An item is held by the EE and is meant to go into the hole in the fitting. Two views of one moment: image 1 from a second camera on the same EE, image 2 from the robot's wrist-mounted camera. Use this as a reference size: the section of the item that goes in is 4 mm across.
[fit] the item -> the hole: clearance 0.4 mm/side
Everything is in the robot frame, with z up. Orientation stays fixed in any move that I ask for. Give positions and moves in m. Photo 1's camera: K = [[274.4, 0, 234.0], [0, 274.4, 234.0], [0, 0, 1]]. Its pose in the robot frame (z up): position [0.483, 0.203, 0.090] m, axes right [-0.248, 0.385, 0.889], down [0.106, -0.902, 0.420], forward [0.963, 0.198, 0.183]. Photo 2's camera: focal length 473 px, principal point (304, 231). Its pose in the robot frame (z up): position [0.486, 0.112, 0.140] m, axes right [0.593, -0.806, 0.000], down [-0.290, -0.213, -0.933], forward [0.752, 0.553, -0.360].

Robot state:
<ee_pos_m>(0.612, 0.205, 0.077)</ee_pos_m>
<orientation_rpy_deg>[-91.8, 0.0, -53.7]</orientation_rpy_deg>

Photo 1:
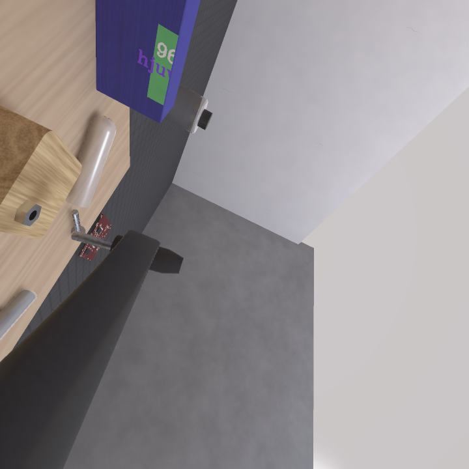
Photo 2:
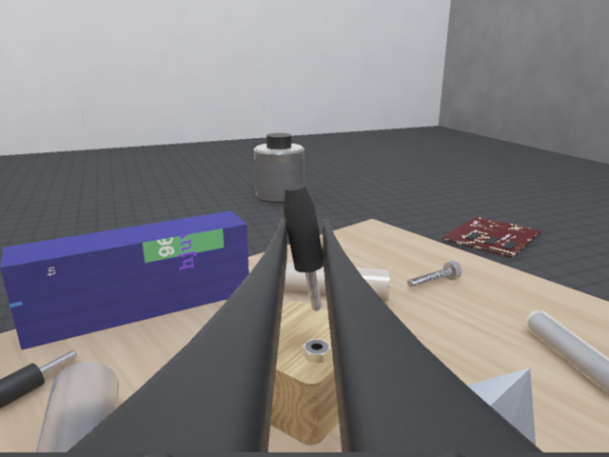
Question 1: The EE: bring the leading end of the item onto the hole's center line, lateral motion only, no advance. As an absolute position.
(0.614, 0.206, 0.077)
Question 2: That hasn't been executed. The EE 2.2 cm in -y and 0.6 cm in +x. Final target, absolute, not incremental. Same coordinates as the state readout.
(0.618, 0.183, 0.077)
